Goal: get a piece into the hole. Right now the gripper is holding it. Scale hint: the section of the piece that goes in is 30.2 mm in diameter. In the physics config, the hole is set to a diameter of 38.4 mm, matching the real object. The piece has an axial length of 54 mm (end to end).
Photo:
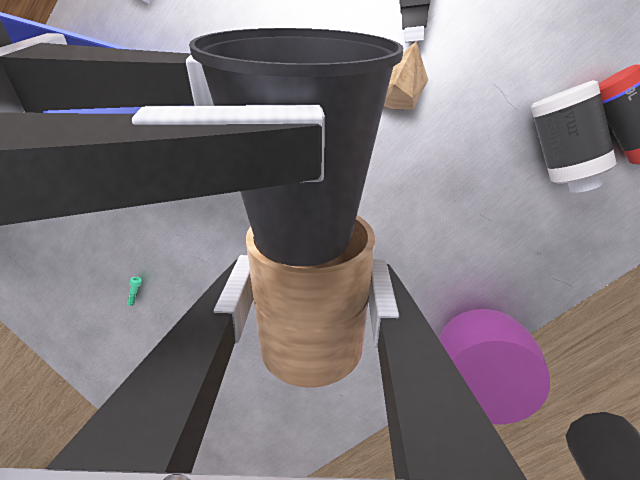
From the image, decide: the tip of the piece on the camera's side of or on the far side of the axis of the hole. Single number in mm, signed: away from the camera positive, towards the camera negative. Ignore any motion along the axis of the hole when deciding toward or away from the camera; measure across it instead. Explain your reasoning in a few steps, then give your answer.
Tip at (303, 235), hole at (311, 233)
Gap along the axis ≈ 3.1 mm
Pushed straight in, it lands at (303, 243)
Its miss has a component of 9.3 px towards the camera
Scale that way ≈ 1.64 px/mm
Offset = 9.3 / 1.64 = 5.7 mm
Answer: -5.7

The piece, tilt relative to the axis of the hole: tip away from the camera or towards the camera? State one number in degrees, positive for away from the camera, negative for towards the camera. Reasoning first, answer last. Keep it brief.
If it were straight, the piece would be seen about 58° from end-on
It's seen about 54° from end-on
Its rear end leans 58 - 54 = 4° towards the camera, so its tip points away from the camera
Answer: 4

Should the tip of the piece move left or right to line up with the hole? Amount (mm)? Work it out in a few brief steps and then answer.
Tip at (303, 235), hole at (311, 233)
Gap along the axis ≈ 3.1 mm
Pushed straight in, it lands at (303, 243)
Its miss has a component of 7.6 px left
Scale that way ≈ 3.04 px/mm
Offset = 7.6 / 3.04 = 2.5 mm
Answer: 2.5 mm right

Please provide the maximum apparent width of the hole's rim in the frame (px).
115

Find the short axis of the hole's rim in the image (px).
61

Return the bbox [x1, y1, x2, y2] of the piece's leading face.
[255, 209, 350, 266]

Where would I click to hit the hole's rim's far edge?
(310, 207)

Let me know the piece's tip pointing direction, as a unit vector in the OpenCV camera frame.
[-0.03, 0.79, 0.62]

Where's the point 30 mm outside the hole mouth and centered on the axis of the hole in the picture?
(310, 146)

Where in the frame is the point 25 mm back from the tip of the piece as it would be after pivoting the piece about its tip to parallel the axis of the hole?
(301, 159)
